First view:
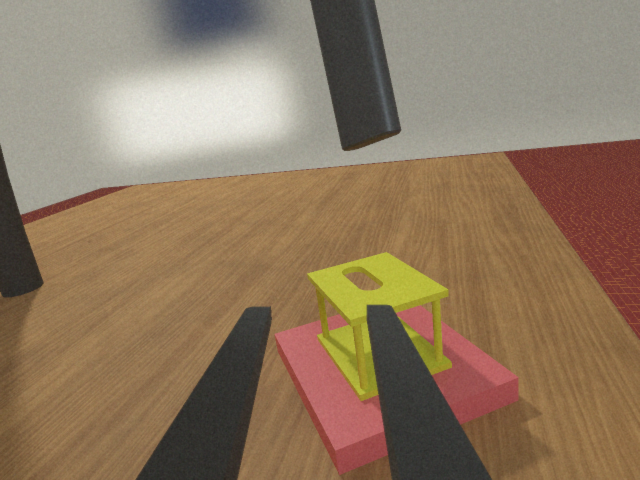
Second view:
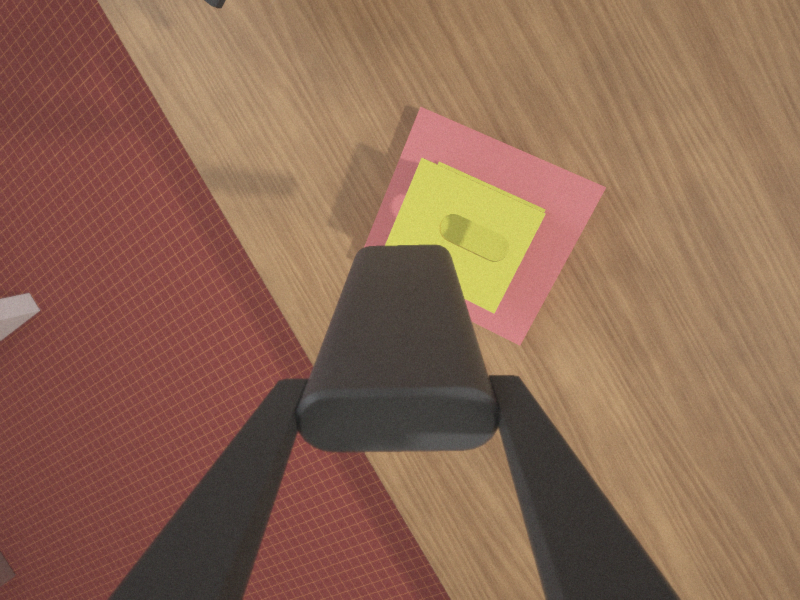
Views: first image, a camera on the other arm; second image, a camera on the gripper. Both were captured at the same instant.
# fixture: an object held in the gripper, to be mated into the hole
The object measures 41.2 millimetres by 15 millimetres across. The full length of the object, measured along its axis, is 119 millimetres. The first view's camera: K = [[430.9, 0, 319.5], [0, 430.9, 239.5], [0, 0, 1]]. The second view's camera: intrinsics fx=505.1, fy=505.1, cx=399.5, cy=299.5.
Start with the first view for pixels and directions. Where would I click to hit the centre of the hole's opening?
[361, 277]

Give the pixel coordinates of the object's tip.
[370, 142]

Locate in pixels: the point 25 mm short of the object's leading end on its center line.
[361, 99]

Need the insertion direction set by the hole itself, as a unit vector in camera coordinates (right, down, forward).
[0.14, 0.94, 0.32]

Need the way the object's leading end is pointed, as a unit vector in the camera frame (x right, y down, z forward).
[0.21, 0.98, 0.05]

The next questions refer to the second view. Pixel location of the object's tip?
[402, 261]

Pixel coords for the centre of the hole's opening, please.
[473, 237]

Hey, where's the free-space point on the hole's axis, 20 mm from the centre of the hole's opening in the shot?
[468, 241]

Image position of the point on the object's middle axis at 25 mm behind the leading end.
[402, 279]

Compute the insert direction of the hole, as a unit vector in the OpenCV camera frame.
[0.27, -0.21, 0.94]

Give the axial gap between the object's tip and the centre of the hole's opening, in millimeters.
88.6

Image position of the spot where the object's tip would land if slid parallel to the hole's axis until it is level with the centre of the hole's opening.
[443, 240]

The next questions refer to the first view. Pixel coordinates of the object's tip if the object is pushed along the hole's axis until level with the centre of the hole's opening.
[384, 282]

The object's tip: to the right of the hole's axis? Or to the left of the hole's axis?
Right

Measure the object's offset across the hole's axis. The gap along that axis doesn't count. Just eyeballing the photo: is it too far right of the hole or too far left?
It's too far right.

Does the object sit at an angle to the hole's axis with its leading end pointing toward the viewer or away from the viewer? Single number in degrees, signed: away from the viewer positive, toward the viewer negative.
-15

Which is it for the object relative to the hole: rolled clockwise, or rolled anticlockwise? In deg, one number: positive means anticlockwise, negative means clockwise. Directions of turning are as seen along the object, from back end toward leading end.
24

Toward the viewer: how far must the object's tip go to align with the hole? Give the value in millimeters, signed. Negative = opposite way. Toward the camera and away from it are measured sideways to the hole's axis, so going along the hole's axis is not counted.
-10.6

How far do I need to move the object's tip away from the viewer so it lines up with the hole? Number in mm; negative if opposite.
10.6

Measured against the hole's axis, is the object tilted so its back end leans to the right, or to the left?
Left

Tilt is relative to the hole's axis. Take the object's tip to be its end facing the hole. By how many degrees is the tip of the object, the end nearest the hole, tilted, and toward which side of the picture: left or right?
6° to the right

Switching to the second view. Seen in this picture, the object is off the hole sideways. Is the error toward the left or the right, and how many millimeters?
Toward the left, 17.8 mm
